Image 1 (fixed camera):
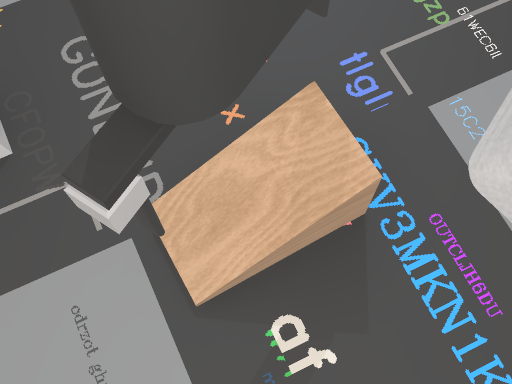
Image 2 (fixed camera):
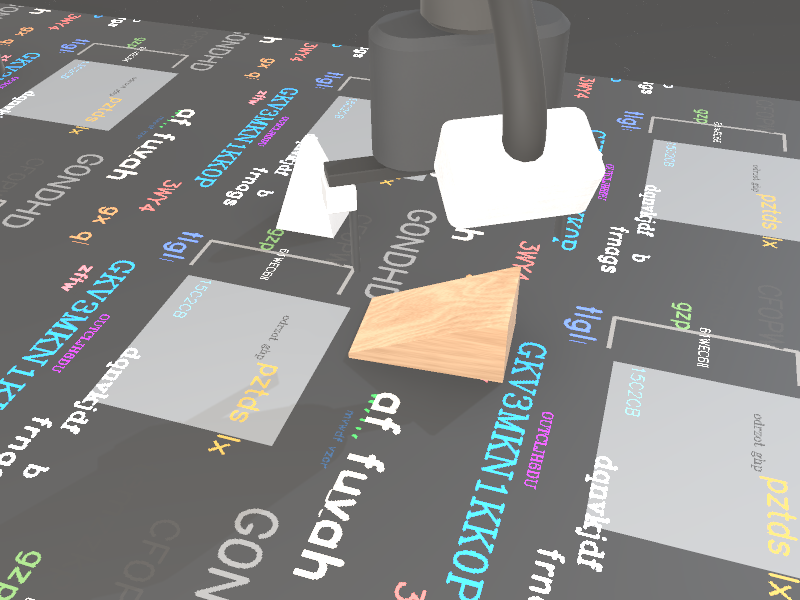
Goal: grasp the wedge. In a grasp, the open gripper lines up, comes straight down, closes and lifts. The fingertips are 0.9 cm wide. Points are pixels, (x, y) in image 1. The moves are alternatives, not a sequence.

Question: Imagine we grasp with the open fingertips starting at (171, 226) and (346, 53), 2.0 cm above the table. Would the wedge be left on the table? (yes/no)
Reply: yes

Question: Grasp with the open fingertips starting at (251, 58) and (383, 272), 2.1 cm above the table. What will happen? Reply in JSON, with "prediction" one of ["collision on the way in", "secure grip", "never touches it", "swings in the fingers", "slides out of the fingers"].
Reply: {"prediction": "secure grip"}

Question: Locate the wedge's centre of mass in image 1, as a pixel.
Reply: (279, 188)
